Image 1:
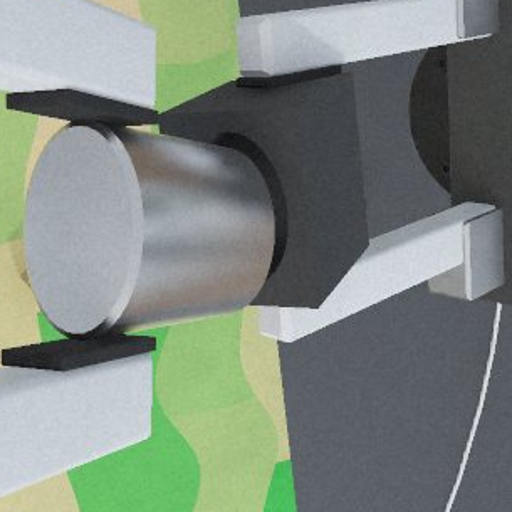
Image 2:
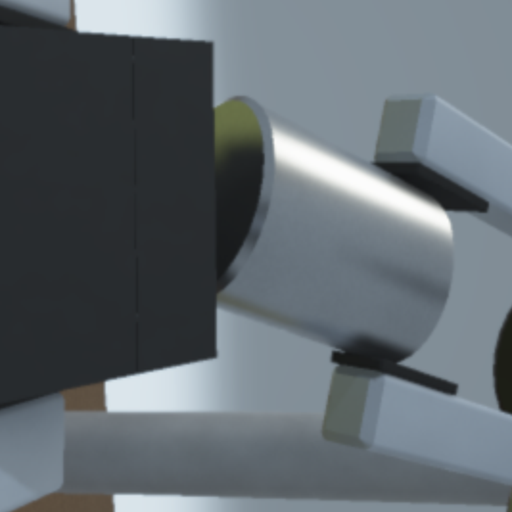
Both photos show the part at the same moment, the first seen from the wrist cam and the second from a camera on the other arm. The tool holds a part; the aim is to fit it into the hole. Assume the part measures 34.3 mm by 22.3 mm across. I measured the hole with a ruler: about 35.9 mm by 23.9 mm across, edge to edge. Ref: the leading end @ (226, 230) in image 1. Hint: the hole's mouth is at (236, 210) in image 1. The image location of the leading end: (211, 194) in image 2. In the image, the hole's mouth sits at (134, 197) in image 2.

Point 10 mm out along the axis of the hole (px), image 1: (218, 225)
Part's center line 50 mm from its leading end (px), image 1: (98, 229)
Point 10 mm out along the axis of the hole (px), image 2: (179, 194)
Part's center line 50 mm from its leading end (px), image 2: (384, 269)
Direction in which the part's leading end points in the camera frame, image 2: [-0.74, -0.29, -0.61]
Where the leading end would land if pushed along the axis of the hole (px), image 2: (150, 198)
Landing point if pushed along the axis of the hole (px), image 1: (251, 210)
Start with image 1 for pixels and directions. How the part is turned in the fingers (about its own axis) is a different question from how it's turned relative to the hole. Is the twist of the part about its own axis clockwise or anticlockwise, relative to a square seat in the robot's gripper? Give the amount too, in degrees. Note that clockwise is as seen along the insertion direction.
0 degrees
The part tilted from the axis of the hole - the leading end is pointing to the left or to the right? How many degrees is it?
Right, 2 degrees
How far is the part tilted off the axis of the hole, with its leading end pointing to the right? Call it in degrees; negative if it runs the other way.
2
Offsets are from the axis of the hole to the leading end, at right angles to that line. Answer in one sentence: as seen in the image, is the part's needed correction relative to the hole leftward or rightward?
Its needed correction is leftward.
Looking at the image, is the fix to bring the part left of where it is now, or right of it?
The fix is to bring it left.
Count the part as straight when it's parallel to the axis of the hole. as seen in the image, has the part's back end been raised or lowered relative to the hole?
it's been raised.
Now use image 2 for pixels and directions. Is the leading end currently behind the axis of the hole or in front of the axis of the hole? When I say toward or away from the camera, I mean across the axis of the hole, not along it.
In front
